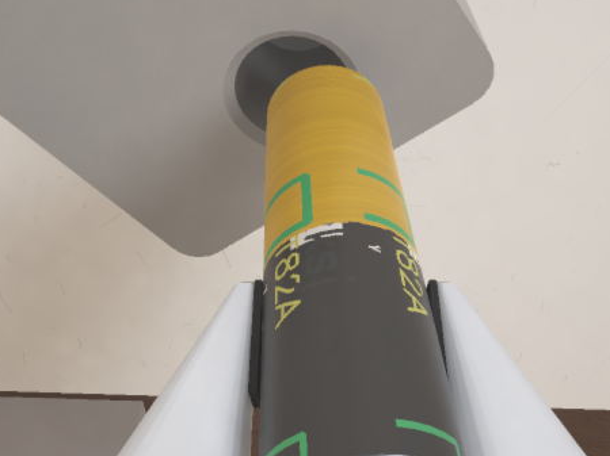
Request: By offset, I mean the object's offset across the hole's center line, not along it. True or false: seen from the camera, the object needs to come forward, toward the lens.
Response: False
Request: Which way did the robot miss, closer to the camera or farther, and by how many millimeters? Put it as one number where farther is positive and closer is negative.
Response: -1 mm
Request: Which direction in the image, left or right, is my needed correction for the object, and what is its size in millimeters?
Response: Left, 6 mm
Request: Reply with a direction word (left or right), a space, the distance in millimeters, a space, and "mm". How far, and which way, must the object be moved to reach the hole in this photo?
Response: left 6 mm
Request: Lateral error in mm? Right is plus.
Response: 6 mm
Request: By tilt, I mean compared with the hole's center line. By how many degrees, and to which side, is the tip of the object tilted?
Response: 3° to the left
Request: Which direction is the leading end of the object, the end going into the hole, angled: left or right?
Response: left
